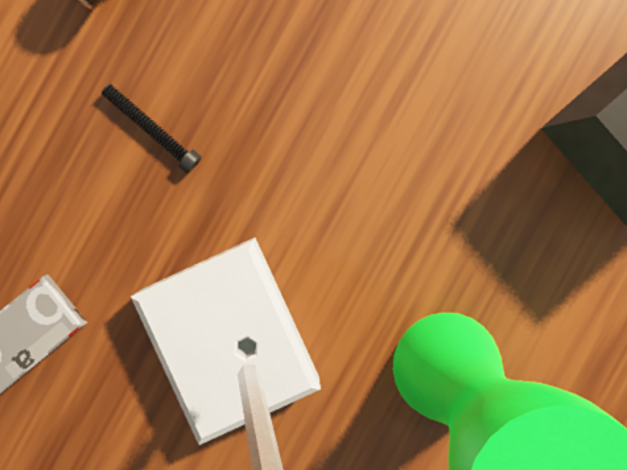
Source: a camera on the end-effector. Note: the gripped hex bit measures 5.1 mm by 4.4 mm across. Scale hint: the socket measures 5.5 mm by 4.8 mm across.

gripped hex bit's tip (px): (248, 373)
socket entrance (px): (246, 348)
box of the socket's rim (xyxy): [236, 338, 256, 358]
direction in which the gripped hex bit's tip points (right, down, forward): [-0.14, -0.11, 0.98]
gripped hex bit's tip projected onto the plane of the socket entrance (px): (253, 352)

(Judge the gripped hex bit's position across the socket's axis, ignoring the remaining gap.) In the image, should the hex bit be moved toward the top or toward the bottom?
Top

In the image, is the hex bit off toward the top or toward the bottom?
Bottom

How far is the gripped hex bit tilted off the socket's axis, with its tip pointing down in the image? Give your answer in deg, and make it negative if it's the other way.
-7

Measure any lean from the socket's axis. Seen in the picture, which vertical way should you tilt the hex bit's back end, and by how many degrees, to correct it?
Up, 7°

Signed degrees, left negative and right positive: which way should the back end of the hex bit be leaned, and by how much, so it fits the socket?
-8°

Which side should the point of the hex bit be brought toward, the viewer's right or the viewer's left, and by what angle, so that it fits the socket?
The viewer's right, 8°
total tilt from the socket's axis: 10°
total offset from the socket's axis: 2.1 mm
